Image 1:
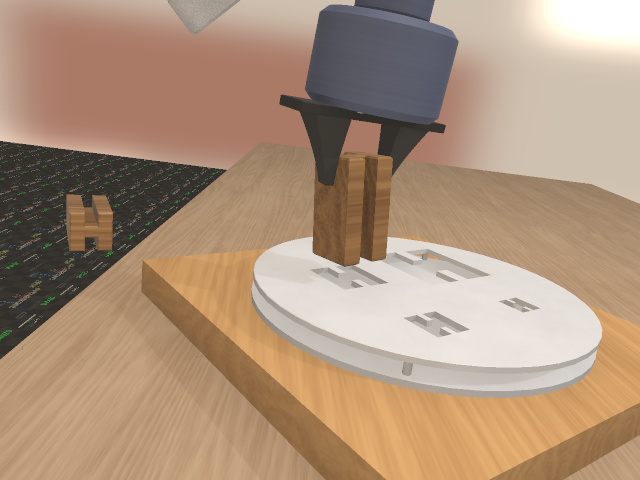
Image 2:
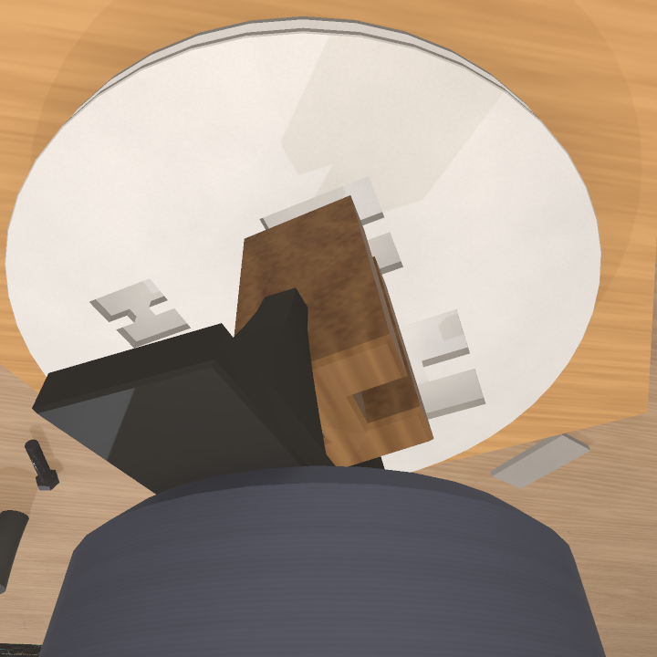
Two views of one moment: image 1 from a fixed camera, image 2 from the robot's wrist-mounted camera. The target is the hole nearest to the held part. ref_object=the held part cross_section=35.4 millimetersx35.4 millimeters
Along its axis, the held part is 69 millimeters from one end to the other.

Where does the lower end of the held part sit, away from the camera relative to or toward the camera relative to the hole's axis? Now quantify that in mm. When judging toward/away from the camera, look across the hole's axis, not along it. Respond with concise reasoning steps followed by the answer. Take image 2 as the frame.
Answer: Image 2: tip at x=318, y=261, hole at x=334, y=244
Image 1: tip at x=348, y=256, hole at x=348, y=276
Let g be the gap along the axis, d the offset away from image 2's camera, and s the offset to the right in image 2
s ≈ -6.0 mm
In image 2 it looks 5.0 mm out along the axis: 0.55 g + 0.83 d + 0.02 s = 5.0
In image 1 it looks 13.0 mm out along the axis: 0.95 g + 0.13 d + 0.3 s = 13.0
Solving: g = 16.2 mm, d = -4.6 mm
Answer: toward, 4.6 mm

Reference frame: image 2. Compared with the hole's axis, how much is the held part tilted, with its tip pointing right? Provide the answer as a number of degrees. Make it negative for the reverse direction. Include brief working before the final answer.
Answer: Tip at x=318, y=261
50 mm back along its center line: x=331, y=364
If it were straight, that would be at x=323, y=375
The difference has a component of 8.9 px right
At about 3.96 px/mm, that's 8.9 / 3.96 = 2.2 mm
Its back end leans asin(2.2 / 50) = 3° that way, so its tip points left
Answer: -3

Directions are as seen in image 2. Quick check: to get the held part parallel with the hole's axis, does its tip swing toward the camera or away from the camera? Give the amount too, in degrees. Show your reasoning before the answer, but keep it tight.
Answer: If it were straight, the held part would be seen about 35° from end-on
It's seen about 31° from end-on
Its back end leans 35 - 31 = 4° toward the camera, so its tip points away from the camera
Answer: toward, 4 degrees

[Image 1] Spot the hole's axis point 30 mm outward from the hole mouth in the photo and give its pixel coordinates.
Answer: x=354, y=234

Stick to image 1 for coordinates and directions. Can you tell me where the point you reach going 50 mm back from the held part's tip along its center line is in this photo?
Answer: x=352, y=183

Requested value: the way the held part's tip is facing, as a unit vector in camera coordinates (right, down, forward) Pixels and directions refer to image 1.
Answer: [-0.03, 0.96, 0.27]

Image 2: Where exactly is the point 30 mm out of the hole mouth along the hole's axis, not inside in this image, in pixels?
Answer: x=339, y=297

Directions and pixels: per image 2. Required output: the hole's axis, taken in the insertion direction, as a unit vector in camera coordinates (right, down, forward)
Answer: [-0.04, -0.68, 0.73]

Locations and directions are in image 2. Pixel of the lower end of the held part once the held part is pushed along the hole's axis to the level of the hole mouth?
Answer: x=317, y=234

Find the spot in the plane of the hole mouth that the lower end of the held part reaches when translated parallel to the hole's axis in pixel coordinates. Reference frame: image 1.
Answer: x=345, y=279

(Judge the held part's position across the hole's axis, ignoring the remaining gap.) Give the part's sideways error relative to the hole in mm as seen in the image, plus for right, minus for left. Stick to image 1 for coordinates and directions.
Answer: -1.9 mm

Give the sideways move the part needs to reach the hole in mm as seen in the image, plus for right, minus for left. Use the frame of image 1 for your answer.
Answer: +1.9 mm
